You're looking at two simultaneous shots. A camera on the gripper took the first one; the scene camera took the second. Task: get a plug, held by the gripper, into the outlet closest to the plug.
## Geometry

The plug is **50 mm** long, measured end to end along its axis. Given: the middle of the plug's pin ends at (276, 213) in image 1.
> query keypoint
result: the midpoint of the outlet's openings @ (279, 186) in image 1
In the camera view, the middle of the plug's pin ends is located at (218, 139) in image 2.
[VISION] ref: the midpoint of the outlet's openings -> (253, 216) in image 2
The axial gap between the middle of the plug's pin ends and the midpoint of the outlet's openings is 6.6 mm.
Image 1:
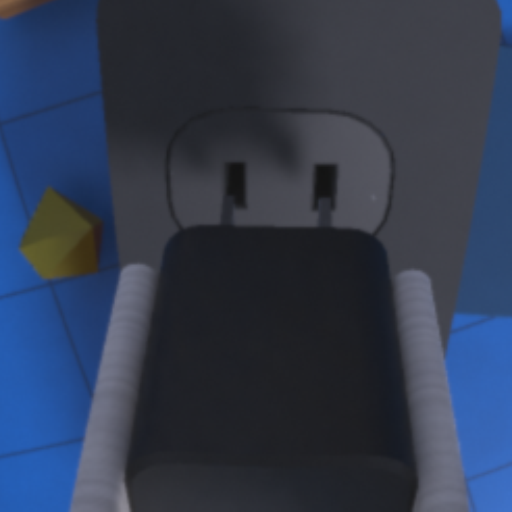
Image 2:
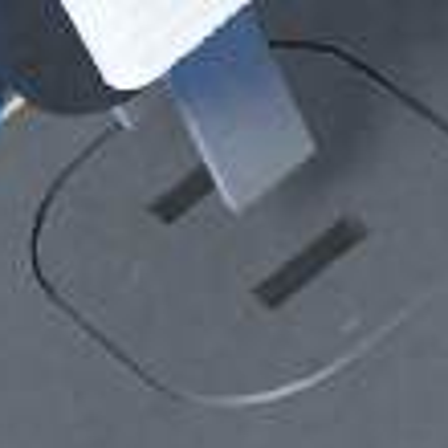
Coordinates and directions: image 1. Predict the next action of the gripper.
It's lined up and straight, so guide it straight in.
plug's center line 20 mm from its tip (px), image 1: (274, 317)
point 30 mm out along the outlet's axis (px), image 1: (276, 339)
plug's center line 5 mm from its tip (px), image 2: (190, 83)
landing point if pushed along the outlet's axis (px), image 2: (253, 211)
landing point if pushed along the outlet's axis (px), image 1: (276, 185)
